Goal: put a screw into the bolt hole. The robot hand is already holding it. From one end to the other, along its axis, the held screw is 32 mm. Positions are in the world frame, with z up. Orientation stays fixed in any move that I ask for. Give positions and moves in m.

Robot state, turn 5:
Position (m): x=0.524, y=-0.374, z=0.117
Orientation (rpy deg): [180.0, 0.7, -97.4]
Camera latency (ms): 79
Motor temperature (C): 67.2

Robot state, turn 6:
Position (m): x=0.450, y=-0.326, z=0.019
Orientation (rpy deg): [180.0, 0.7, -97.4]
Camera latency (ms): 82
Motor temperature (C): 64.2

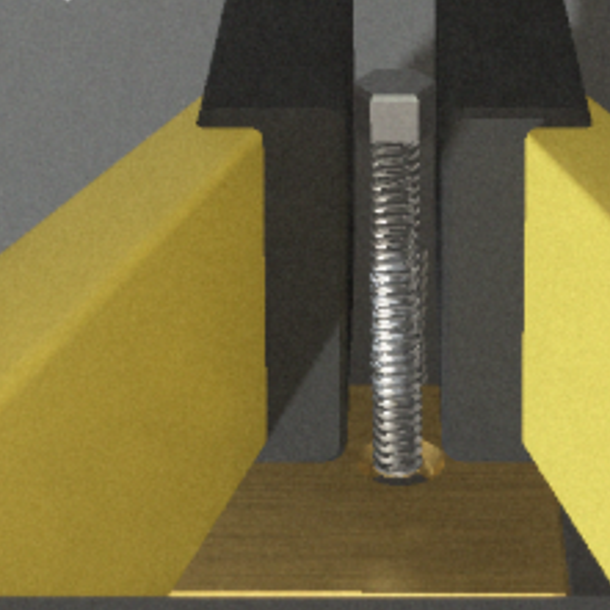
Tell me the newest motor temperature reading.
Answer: 64.2 C

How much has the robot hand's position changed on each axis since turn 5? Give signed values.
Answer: x=-0.074, y=0.048, z=-0.098
